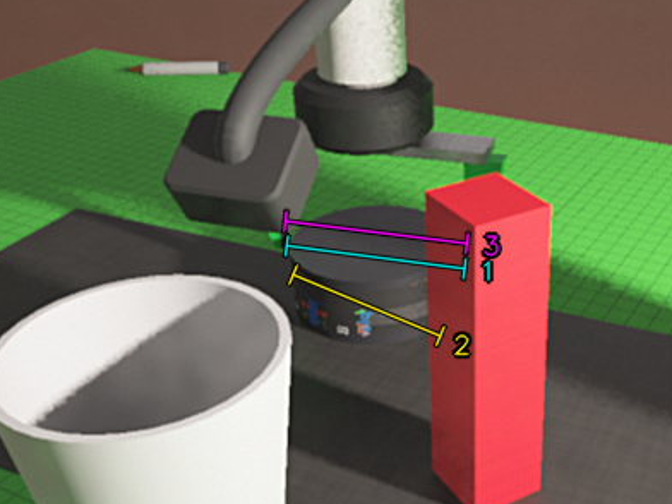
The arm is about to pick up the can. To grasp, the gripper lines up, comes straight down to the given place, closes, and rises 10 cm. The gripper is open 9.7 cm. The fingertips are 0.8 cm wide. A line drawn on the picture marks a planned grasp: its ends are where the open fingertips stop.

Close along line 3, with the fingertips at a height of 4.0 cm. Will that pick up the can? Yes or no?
No
